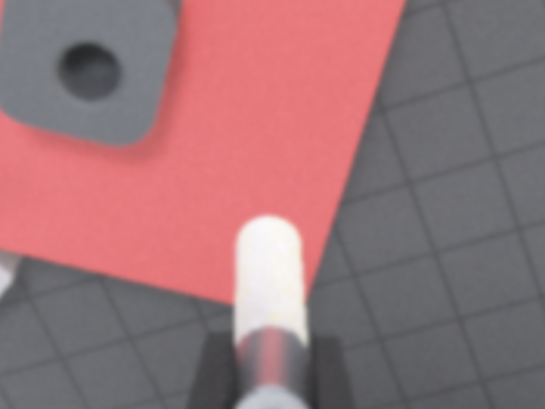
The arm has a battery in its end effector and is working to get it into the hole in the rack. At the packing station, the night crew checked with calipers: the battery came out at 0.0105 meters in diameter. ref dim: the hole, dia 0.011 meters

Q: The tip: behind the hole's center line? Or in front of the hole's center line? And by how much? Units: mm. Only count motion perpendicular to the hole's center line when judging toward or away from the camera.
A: 19.0 mm behind
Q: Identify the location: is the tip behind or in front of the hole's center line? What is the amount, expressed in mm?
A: 19.0 mm behind
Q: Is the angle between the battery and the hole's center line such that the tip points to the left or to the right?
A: Left
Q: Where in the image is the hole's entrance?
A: (88,75)
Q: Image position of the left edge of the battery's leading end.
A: (239,237)
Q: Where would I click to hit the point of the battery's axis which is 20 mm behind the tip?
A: (270,313)
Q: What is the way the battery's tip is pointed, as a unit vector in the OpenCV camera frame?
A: [0.09, -0.44, 0.89]
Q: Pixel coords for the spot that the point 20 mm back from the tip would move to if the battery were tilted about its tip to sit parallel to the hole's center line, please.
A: (266,311)
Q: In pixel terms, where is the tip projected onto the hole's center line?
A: (76,103)
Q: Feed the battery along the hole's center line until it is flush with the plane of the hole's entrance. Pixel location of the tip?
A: (269,208)
